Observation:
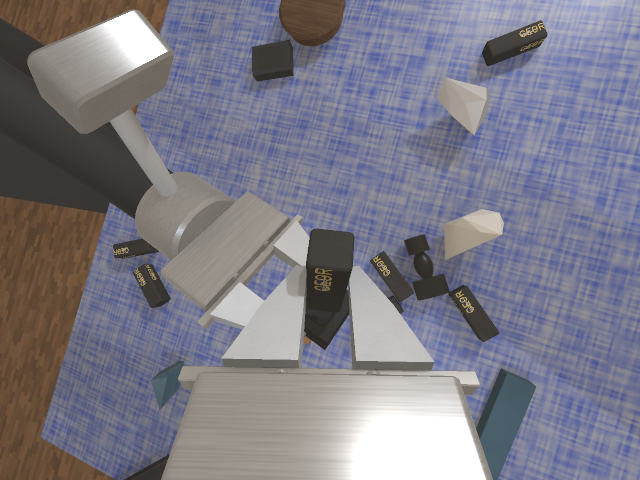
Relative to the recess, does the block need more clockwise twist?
Yes.

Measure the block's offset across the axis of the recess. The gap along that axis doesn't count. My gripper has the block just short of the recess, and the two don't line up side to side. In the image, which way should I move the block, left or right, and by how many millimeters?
Left, 3.0 mm

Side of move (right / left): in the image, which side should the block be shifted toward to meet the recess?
Left

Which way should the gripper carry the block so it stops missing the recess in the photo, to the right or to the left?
It should carry it to the left.

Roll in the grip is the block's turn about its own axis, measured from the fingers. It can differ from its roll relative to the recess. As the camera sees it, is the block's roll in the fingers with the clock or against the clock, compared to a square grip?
with the clock
